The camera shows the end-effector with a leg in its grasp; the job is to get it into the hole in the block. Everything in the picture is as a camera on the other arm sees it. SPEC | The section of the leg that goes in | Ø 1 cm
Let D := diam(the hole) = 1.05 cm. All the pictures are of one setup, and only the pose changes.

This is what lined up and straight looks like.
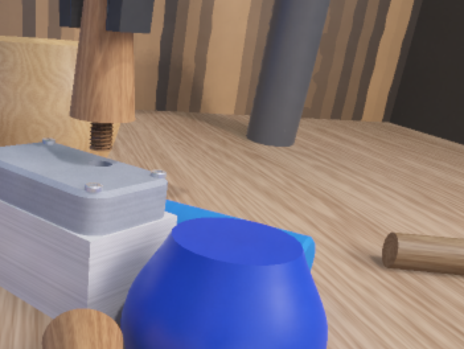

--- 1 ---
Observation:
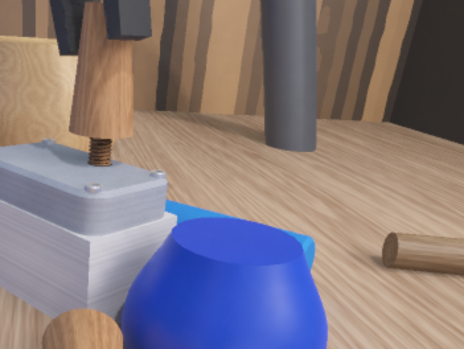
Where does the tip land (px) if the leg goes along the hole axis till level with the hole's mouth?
(99, 163)
